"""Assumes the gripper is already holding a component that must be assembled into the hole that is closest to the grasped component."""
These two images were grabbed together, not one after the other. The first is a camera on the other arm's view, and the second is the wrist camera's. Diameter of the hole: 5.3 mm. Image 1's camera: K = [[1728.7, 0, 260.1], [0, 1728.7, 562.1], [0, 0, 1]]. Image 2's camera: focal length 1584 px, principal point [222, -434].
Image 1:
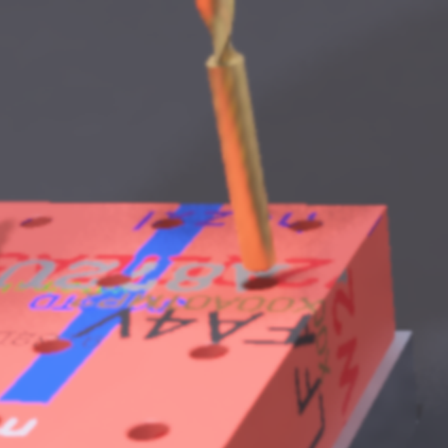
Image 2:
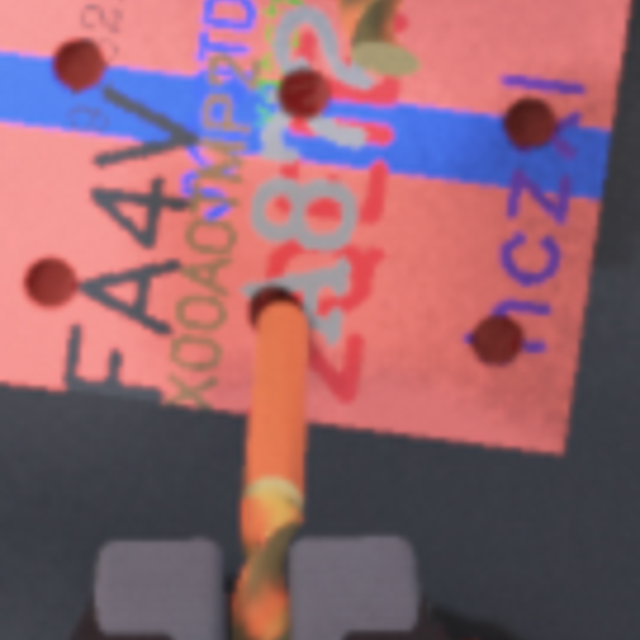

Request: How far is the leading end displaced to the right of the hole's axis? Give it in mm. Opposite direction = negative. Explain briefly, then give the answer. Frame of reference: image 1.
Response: Leading end at [260, 266], hole at [260, 282]
Gap along the axis ≈ 2.2 mm
Pushed straight in, it lands at [262, 280]
Its miss has a component of 1.7 px to the right
Scale that way ≈ 7.1 px/mm
Offset = 1.7 / 7.1 = 0.2 mm
So: 0.2
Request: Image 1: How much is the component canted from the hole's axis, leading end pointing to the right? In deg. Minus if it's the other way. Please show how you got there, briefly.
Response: Leading end at [260, 266]
30 mm back along its center line: [224, 57]
If it were straight, that would be at [236, 52]
The difference has a component of 12.6 px to the left
At about 7.64 px/mm, that's 12.6 / 7.64 = 1.6 mm
Its rear end leans asin(1.6 / 30) = 3° that way, so its leading end points to the right
So: 3
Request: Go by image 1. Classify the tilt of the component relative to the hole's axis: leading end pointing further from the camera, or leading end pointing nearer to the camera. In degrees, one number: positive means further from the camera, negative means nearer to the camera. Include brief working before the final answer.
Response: If it were straight, the component would be seen about 68° from end-on
It's seen about 66° from end-on
Its rear end leans 68 - 66 = 2° nearer to the camera, so its leading end points further from the camera
So: 2
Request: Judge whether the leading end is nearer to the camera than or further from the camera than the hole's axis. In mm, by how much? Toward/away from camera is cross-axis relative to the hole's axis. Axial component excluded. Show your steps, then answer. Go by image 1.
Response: Image 1: leading end at [260, 266], hole at [260, 282]
Image 2: leading end at [283, 325], hole at [274, 312]
Let g be the gap along the axis, d the offset away from image 1's camera, and s the offset to the right in image 1
s ≈ 0.2 mm
In image 1 it looks 2.3 mm out along the axis: 0.93 g + 0.38 d = 2.3
In image 2 it looks 0.8 mm across the axis (right is positive): 0.99 d + 0.16 s = 0.8
Solving: g = 2.2 mm, d = 0.8 mm
So: Further, 0.8 mm
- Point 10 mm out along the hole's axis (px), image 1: [253, 215]
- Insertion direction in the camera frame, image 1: [0.11, 0.85, 0.52]
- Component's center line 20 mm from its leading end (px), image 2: [276, 439]
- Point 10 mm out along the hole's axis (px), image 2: [277, 369]
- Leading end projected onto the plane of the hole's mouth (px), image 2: [282, 313]
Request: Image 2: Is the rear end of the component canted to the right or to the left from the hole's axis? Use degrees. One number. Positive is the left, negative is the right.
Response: 3
